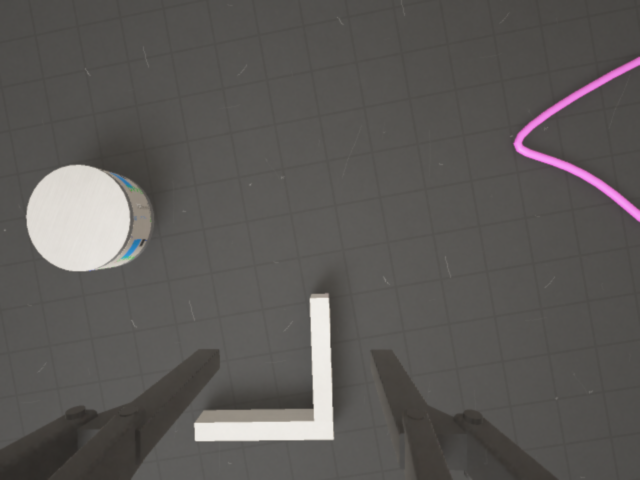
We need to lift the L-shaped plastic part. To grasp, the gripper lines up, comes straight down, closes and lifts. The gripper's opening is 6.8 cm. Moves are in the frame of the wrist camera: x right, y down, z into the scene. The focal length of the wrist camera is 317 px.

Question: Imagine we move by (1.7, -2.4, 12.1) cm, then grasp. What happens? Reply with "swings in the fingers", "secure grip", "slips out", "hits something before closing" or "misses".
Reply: misses
